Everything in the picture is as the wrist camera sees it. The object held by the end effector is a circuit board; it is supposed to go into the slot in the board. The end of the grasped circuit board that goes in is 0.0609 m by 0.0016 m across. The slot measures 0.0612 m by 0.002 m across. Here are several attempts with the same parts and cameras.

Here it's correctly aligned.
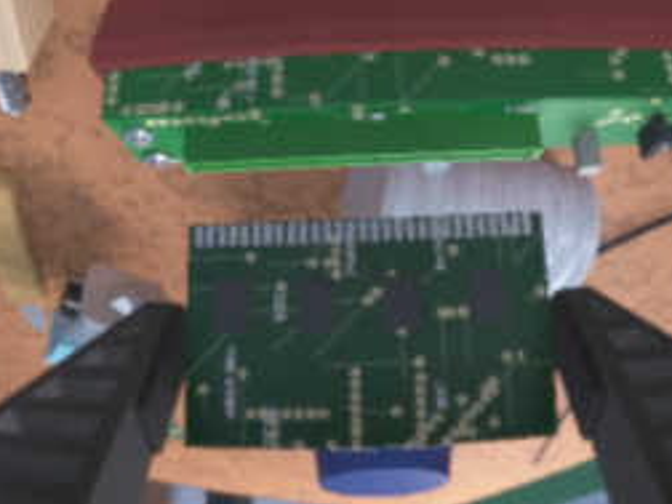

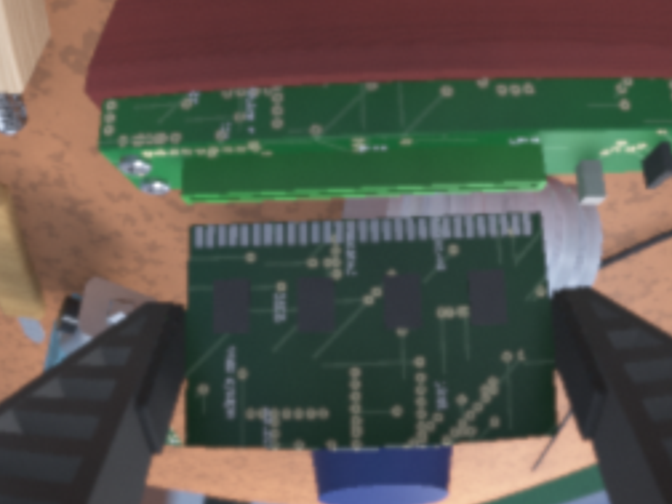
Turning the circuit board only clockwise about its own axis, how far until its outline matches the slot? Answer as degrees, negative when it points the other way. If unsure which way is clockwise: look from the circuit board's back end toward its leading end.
0
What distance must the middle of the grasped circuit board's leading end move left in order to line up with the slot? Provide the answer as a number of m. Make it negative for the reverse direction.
0.0000
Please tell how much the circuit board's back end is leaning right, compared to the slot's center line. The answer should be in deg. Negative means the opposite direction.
0
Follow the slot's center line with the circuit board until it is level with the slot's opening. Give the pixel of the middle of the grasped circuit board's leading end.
x=364, y=192
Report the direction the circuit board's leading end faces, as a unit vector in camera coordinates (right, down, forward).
[-0.02, -0.95, 0.31]

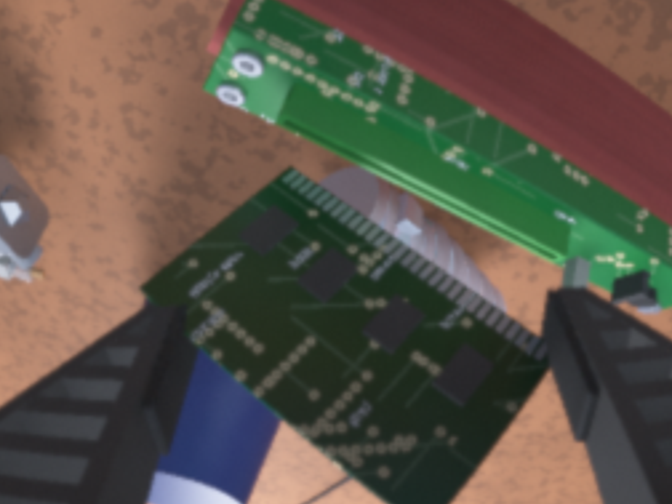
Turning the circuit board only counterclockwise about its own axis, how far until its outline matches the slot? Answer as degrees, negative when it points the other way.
-28
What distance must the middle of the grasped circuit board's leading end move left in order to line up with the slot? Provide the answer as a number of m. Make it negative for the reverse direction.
0.0000
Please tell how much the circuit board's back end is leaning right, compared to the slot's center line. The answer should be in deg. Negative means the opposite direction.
-24
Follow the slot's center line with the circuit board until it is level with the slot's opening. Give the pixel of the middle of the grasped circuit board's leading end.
x=433, y=195
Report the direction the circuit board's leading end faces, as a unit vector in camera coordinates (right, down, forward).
[0.66, -0.57, 0.50]

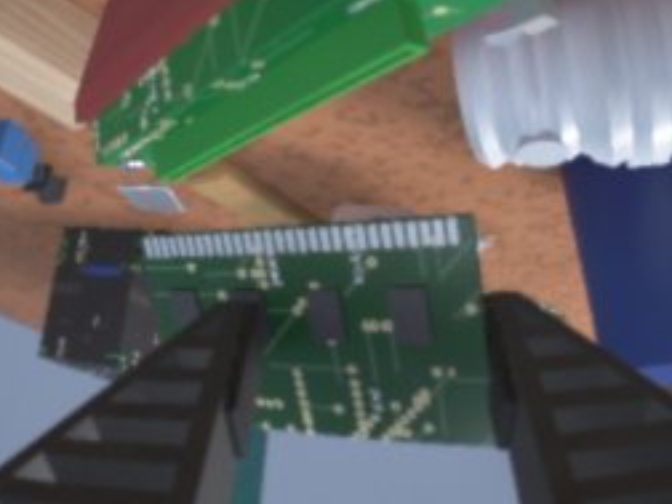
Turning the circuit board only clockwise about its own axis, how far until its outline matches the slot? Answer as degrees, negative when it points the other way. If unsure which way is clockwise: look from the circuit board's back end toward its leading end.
-18
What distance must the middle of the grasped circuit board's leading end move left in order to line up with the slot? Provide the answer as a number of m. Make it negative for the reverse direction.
0.0004
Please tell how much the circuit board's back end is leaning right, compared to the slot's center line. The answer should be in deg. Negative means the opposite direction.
2
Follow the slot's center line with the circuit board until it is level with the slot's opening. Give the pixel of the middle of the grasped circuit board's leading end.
x=266, y=135
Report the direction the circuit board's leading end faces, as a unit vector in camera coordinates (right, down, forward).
[-0.18, -0.97, -0.19]

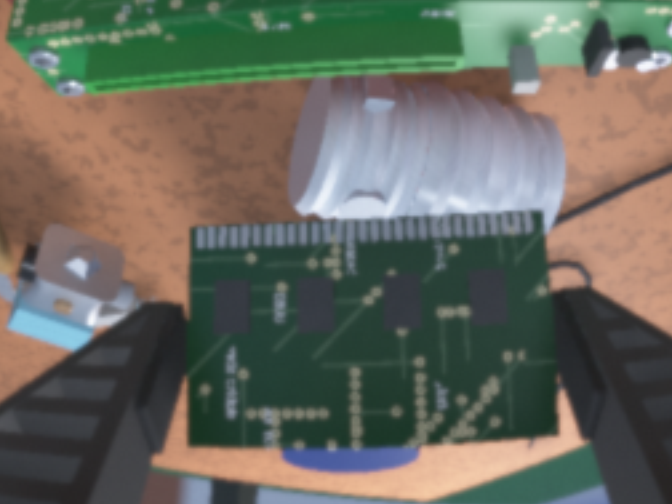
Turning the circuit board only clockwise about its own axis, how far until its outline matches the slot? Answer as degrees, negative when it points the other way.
1
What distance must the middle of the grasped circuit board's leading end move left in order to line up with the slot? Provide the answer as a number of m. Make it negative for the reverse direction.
0.0158
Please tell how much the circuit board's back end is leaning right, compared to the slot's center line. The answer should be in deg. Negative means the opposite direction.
0
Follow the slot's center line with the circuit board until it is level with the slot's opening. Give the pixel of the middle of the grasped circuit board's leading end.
x=360, y=104
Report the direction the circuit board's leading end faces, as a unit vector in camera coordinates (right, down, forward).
[-0.02, -0.96, 0.29]

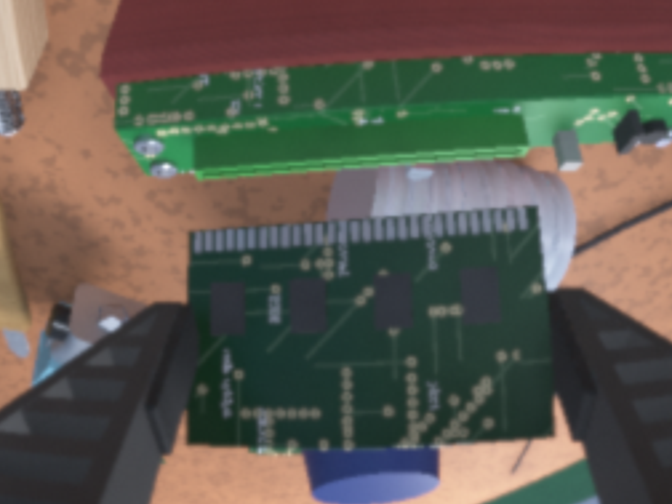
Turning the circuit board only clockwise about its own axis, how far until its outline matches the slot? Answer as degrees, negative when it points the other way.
10
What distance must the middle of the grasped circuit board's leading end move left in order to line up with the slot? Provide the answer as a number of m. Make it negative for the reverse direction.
-0.0022
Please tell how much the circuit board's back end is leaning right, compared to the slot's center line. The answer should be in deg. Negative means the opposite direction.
-3
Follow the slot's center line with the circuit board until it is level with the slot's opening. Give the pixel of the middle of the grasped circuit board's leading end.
x=350, y=148
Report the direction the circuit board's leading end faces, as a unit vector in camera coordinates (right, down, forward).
[-0.02, -0.95, 0.31]

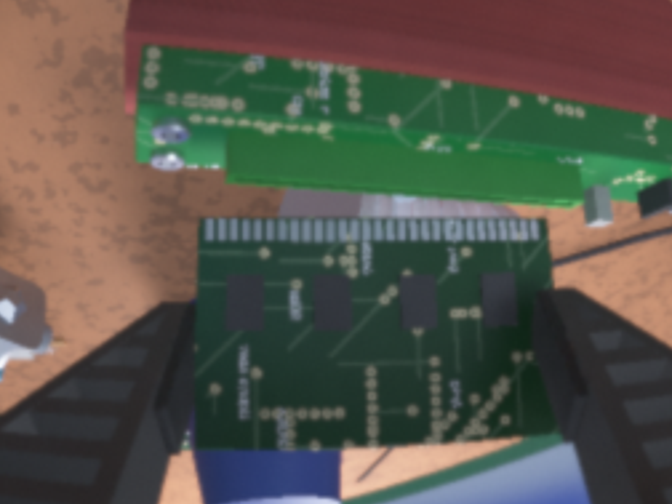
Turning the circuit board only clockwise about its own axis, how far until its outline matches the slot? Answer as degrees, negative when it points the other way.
12
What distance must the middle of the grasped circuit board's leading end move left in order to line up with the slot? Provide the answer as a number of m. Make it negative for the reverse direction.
-0.0074
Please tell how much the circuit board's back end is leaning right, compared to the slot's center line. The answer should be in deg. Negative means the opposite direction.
0
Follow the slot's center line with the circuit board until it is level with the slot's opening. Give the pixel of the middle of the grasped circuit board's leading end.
x=379, y=205
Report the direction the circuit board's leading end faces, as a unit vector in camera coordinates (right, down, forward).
[-0.02, -0.95, 0.31]
